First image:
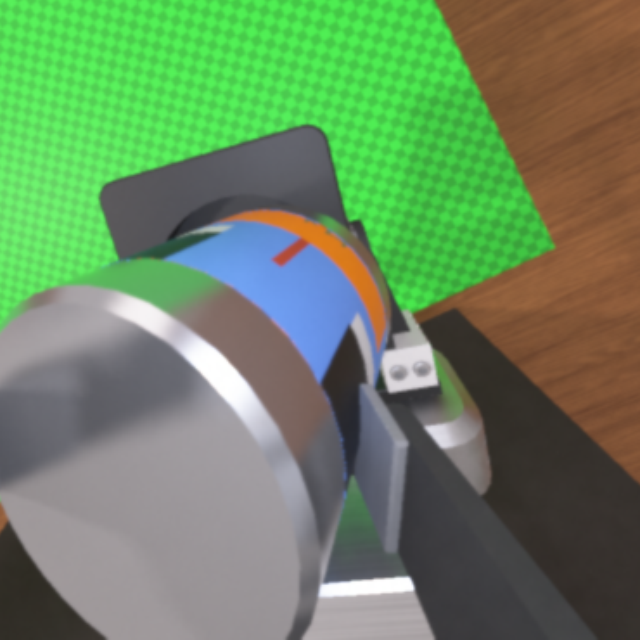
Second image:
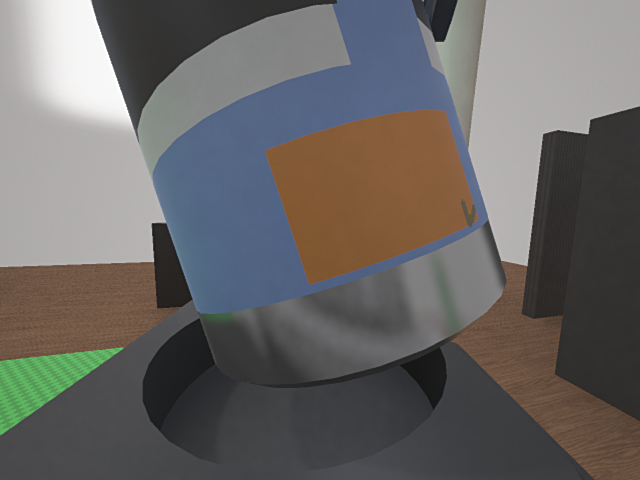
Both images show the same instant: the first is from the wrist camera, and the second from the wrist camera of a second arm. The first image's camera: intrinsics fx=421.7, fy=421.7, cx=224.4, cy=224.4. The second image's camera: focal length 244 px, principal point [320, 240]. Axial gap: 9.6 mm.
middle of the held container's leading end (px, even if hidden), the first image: [285, 301]
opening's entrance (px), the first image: [248, 291]
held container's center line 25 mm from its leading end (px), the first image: [255, 333]
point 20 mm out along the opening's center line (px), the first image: [242, 314]
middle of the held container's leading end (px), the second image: [351, 302]
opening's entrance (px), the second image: [301, 335]
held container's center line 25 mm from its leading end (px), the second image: [319, 205]
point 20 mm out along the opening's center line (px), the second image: [300, 259]
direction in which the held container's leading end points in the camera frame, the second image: [0.31, 0.95, 0.03]
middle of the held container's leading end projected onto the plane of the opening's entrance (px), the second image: [350, 339]
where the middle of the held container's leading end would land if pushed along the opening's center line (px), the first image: [286, 290]
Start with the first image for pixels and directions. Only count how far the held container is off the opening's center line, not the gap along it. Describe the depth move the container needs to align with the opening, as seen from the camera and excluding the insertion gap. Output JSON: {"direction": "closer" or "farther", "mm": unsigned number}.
{"direction": "farther", "mm": 2.2}
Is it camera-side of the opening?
Yes.
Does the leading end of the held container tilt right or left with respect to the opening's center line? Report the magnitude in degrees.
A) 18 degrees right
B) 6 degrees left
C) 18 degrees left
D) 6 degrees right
A
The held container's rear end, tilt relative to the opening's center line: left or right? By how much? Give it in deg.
18 degrees left
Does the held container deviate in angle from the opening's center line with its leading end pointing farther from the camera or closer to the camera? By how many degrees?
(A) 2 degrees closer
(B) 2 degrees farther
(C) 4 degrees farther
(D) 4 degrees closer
A
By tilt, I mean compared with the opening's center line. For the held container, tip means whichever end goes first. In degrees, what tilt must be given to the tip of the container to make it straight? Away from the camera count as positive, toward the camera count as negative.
+2°
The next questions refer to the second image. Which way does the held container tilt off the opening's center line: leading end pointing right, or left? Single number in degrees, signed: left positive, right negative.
-18
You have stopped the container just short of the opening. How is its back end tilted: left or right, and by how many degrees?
Left, 18°
